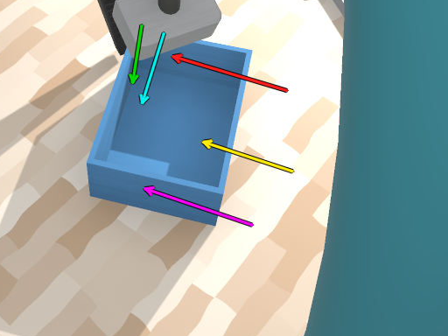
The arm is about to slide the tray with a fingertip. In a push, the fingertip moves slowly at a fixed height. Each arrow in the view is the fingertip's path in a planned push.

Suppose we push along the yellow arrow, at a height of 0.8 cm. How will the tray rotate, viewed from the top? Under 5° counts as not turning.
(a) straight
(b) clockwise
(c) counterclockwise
a
